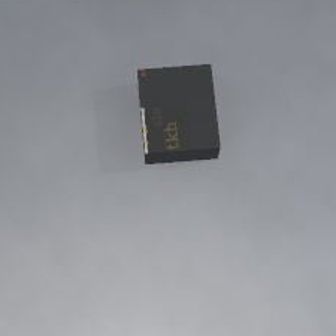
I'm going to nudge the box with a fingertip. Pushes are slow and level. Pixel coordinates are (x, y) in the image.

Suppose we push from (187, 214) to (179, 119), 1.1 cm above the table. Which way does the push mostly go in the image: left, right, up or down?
up

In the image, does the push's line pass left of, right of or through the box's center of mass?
Through it

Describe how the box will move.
It slides along with almost no turn.
